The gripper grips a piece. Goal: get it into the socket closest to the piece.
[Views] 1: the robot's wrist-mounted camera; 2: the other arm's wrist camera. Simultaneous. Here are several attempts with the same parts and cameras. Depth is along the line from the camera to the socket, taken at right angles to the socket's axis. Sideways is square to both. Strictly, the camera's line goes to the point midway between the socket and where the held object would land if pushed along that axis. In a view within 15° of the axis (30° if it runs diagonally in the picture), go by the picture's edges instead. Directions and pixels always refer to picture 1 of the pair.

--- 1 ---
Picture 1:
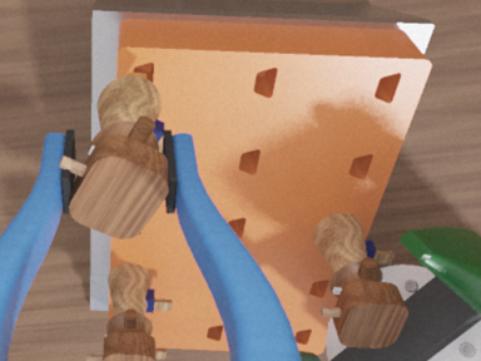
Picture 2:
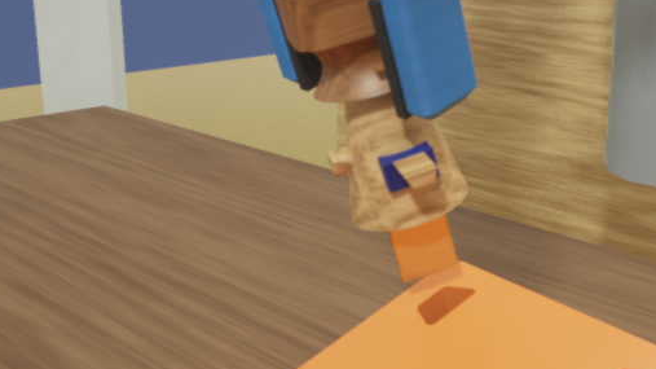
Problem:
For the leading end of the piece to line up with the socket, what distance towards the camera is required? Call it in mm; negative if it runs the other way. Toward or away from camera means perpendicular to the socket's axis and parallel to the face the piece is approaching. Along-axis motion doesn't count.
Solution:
-1.5
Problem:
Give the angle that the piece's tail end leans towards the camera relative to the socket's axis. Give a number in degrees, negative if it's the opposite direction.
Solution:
+2
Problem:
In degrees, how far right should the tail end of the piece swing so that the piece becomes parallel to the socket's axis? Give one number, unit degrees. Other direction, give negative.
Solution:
+3
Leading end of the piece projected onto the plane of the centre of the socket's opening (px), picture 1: [132, 74]

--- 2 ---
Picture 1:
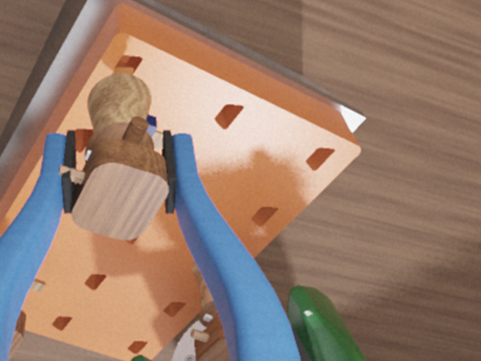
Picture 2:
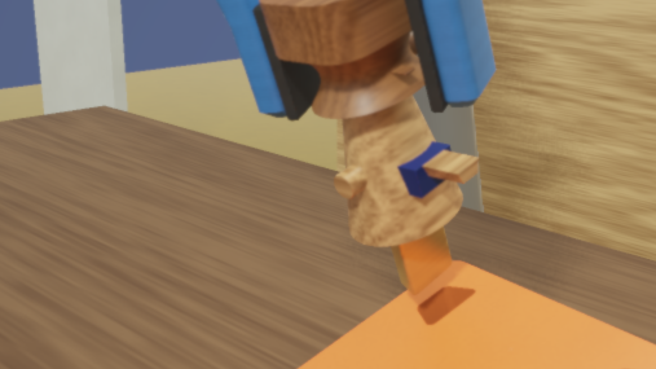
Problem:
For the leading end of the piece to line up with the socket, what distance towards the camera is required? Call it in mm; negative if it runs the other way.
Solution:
+0.1
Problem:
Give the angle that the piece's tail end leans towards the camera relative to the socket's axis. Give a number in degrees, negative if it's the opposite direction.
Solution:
0
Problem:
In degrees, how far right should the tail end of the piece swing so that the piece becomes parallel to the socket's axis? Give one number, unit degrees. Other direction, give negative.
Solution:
0
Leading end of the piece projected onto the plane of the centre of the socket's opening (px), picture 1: [119, 68]

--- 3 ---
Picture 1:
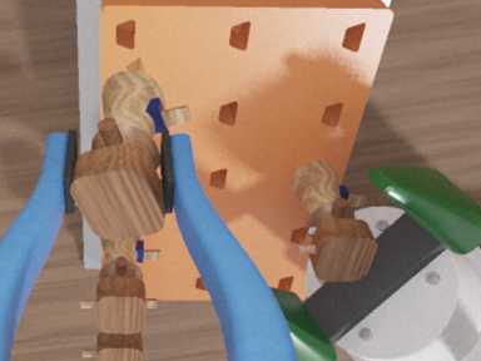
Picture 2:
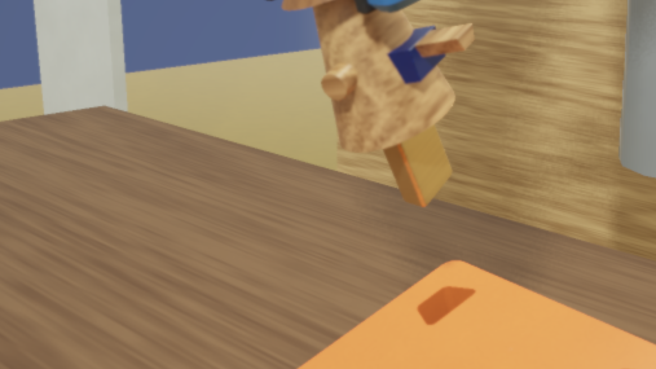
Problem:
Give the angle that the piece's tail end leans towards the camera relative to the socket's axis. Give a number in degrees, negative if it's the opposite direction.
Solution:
-4
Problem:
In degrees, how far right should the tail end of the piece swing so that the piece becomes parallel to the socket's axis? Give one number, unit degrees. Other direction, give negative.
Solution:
+6
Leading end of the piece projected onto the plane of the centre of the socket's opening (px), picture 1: [135, 34]

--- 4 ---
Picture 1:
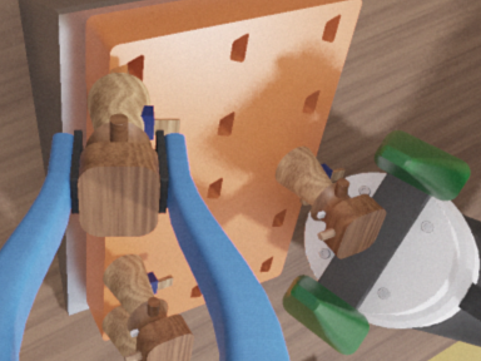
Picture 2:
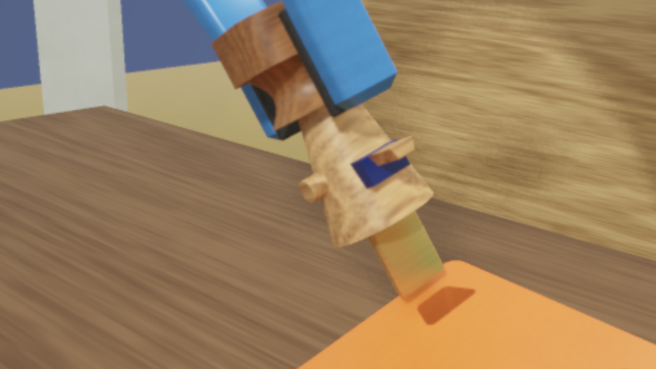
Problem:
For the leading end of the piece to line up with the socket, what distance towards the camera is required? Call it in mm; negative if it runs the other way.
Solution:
-3.7
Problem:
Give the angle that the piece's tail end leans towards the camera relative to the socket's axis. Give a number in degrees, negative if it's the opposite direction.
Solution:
+14
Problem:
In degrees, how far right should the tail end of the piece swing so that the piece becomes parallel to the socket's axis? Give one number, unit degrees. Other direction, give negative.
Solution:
+19
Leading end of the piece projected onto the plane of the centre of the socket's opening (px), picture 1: [116, 75]

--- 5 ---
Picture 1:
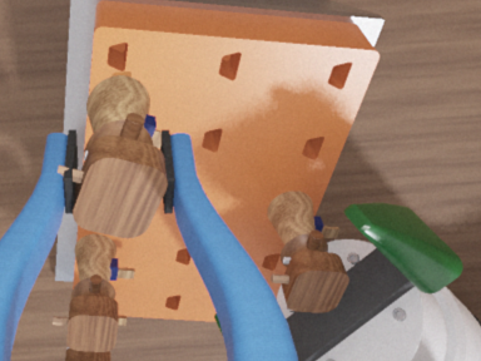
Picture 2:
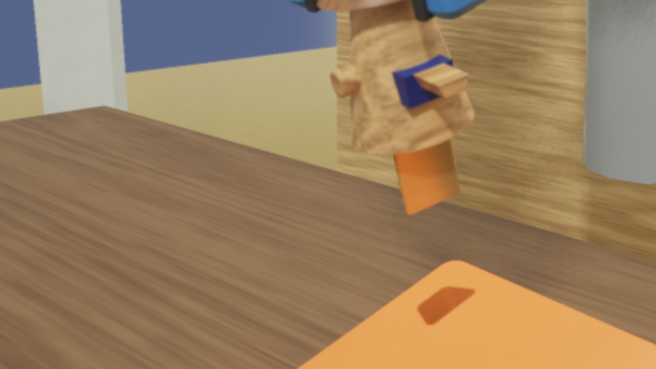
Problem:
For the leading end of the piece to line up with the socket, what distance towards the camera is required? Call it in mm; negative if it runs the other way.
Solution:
-2.6
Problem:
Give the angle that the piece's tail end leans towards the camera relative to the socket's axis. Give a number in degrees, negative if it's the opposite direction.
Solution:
+3
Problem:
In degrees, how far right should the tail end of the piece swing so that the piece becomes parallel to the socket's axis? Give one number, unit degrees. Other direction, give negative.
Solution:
0
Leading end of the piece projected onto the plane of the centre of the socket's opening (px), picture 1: [118, 50]
